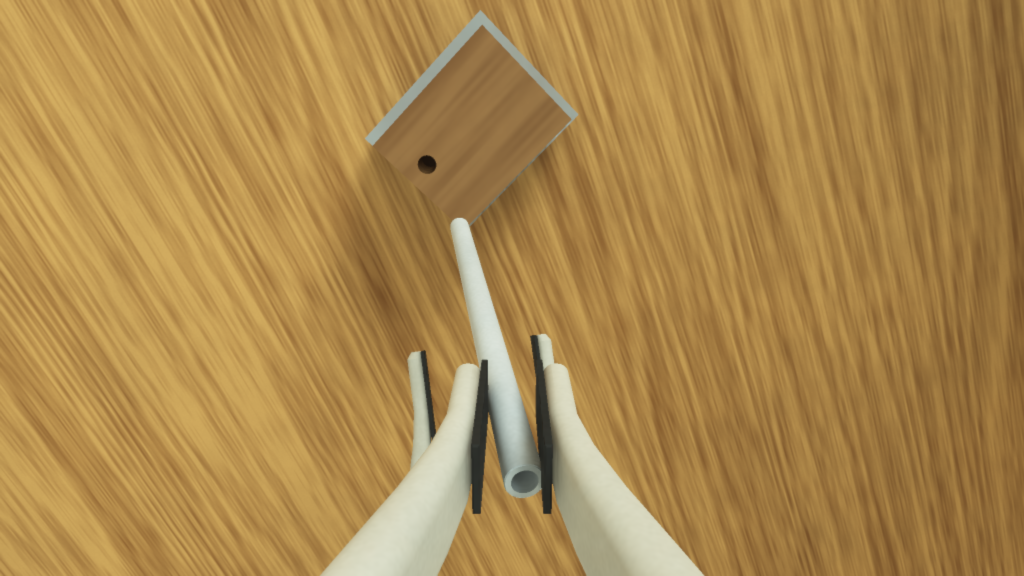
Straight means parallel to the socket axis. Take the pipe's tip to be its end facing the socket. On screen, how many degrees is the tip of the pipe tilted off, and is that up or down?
4°, up
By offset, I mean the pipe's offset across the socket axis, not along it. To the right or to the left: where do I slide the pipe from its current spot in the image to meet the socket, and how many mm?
To the left, 11 mm
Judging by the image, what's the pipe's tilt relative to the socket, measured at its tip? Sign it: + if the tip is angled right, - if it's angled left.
-5°
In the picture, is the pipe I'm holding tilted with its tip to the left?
Yes
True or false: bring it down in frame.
False
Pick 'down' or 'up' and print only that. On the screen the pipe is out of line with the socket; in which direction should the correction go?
up
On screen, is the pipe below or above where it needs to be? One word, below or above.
below
